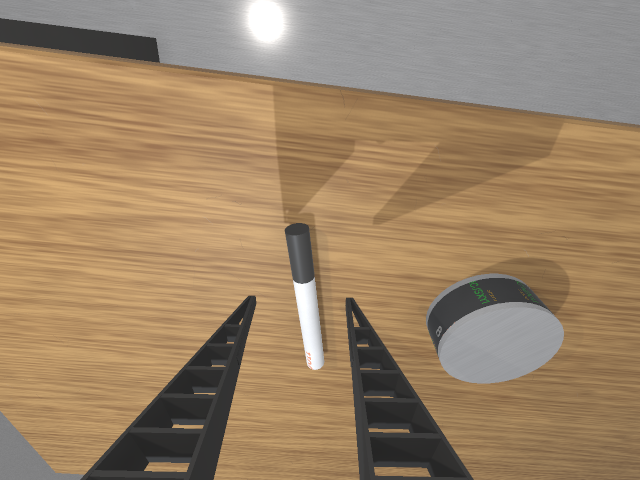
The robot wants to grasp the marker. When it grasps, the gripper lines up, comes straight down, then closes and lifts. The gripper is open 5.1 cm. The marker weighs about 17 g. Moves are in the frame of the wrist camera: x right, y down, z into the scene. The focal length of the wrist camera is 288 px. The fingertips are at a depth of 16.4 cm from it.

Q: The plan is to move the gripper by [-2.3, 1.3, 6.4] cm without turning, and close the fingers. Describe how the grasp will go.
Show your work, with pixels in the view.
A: Open fingertips: [245, 299] and [309, 300]
Their height above the table: 0.4 cm
Way in: a finger hits the marker at [309, 313].
Answer: A finger hits the marker on the way in.
